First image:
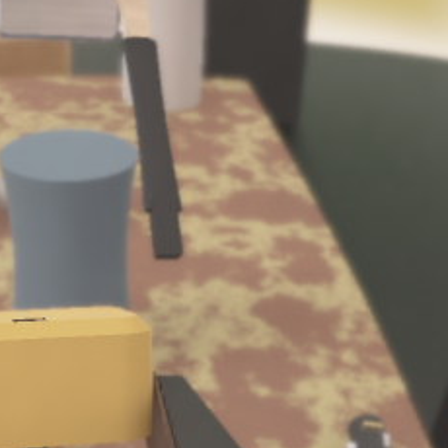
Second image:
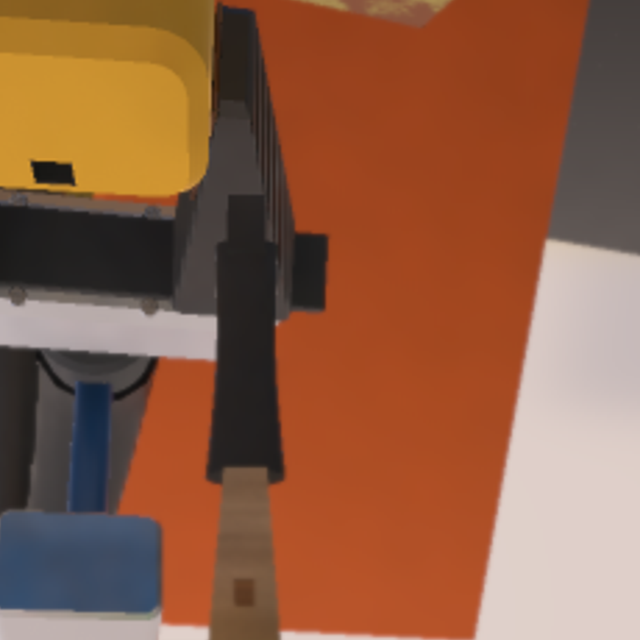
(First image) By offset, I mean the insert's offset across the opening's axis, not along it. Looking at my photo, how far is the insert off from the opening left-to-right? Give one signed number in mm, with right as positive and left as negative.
+24 mm

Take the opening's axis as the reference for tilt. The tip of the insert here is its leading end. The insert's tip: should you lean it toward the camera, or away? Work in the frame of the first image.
away

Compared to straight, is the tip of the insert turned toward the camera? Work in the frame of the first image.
Yes

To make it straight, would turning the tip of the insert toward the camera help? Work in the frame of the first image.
No

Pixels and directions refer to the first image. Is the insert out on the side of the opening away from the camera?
Yes

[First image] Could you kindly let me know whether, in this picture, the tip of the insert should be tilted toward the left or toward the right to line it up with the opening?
The tip should be tilted toward the left.

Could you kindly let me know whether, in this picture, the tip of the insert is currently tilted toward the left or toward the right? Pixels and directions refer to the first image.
The tip is tilted toward the right.

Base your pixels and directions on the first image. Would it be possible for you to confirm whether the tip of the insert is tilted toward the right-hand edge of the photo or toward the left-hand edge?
It is tilted toward the right-hand edge.
